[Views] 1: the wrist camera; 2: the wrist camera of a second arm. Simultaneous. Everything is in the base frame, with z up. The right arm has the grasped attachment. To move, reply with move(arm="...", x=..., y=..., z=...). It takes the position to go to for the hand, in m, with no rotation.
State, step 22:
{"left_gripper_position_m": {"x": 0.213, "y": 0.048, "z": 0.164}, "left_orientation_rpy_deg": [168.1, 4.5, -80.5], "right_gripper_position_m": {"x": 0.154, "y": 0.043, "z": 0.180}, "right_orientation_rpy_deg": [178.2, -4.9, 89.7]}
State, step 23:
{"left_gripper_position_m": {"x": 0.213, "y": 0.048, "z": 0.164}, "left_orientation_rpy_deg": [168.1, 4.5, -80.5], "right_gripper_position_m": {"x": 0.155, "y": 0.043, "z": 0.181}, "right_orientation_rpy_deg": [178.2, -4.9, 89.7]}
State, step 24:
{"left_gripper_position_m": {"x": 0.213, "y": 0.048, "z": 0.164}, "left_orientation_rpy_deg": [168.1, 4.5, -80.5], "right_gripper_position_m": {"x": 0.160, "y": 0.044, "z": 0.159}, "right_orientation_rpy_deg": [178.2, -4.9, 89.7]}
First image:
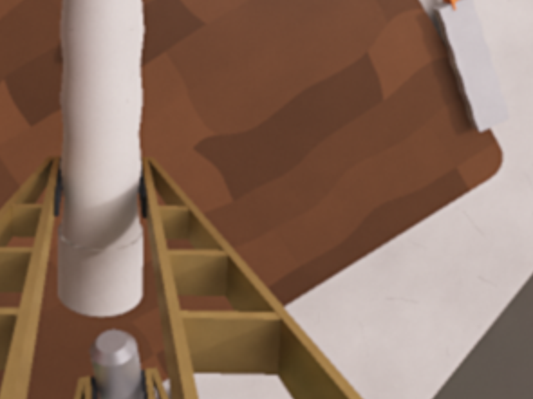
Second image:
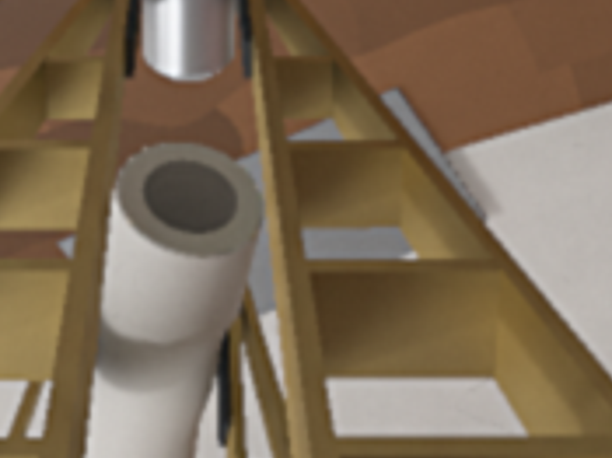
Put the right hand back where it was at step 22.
move(arm="right", x=0.154, y=0.043, z=0.180)
